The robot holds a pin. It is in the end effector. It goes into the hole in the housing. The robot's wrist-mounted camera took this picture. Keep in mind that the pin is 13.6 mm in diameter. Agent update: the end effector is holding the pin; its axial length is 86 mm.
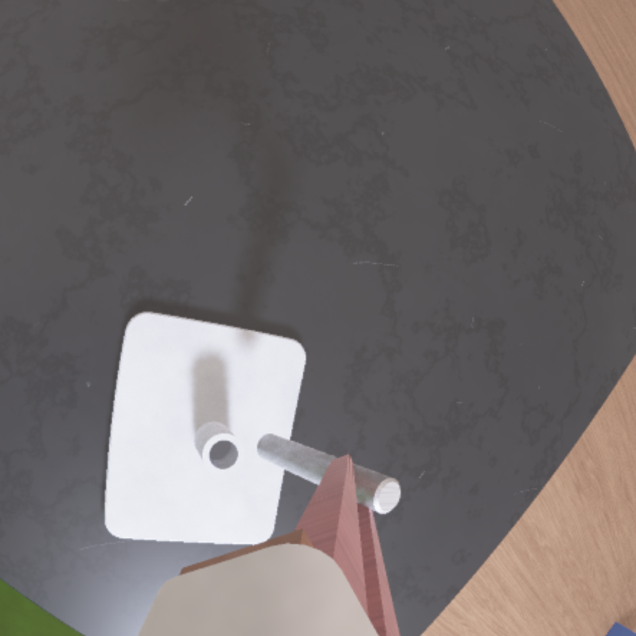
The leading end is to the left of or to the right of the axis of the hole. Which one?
right
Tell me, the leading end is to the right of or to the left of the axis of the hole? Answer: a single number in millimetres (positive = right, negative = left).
+21.0
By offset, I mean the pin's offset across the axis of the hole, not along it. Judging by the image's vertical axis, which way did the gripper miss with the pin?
Up
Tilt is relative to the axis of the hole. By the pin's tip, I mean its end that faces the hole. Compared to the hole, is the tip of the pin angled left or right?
Left.
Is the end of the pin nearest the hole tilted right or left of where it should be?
left
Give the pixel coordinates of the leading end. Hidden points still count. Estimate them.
[267, 446]
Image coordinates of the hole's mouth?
[223, 454]
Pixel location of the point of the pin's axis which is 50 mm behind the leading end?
[328, 471]
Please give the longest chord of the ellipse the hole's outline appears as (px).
30 px
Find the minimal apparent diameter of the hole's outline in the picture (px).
29 px
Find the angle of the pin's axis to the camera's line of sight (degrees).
34°
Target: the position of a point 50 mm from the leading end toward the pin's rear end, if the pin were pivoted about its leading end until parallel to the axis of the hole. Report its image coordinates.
[301, 474]
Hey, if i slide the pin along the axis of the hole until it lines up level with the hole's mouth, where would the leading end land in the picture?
[262, 442]
